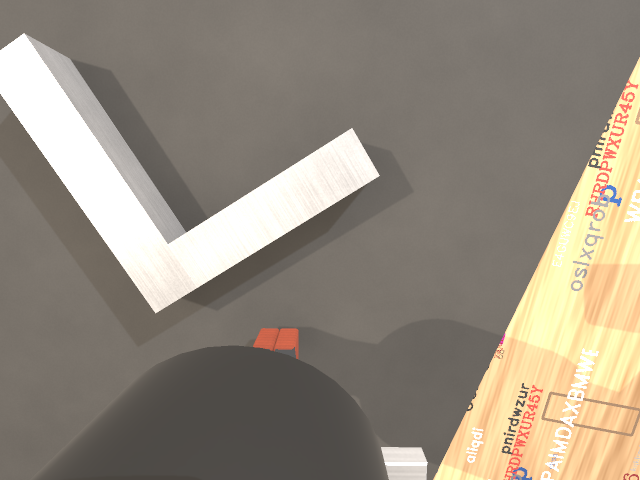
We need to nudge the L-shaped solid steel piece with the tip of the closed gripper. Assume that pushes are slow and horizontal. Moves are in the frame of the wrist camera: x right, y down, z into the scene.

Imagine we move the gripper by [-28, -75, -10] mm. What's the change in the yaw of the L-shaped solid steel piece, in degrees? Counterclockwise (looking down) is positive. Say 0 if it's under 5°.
10

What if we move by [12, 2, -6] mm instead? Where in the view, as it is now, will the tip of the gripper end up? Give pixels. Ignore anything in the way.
[301, 353]

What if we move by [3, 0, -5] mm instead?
[284, 347]
